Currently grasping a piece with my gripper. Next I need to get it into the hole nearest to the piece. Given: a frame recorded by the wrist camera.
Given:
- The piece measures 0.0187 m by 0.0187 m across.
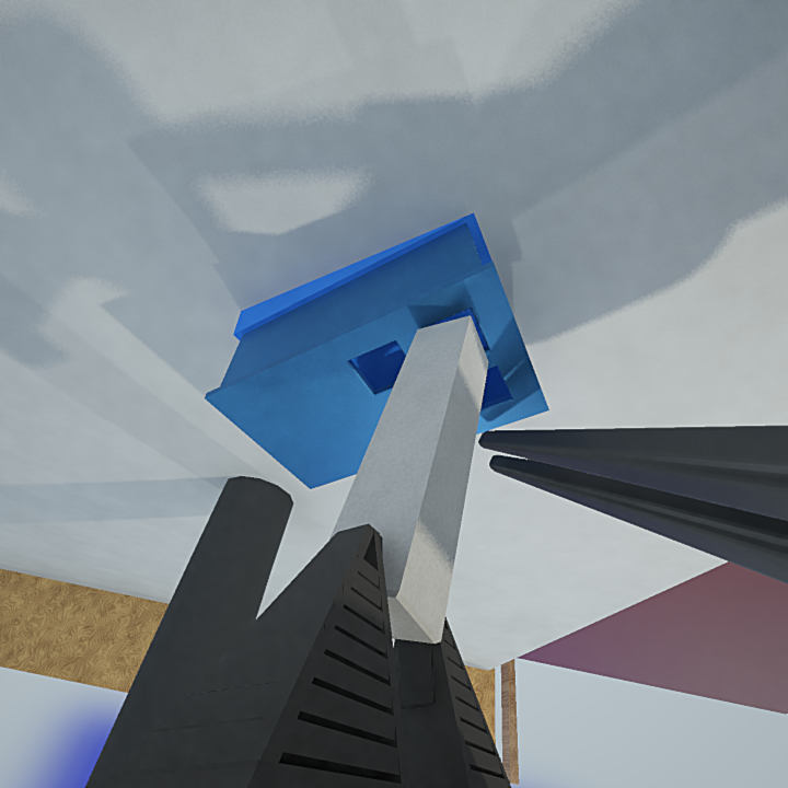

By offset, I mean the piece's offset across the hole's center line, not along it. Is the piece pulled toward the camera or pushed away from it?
pulled
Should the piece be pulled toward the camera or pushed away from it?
pushed
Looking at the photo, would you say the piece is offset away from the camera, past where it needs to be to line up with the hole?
No
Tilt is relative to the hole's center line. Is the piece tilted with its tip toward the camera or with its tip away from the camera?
It's tilted 5° with its tip away from the camera.
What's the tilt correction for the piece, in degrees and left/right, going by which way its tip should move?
15° left
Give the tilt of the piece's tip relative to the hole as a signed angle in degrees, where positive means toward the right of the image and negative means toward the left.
+15°
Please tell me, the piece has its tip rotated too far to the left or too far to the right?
Too far to the right.
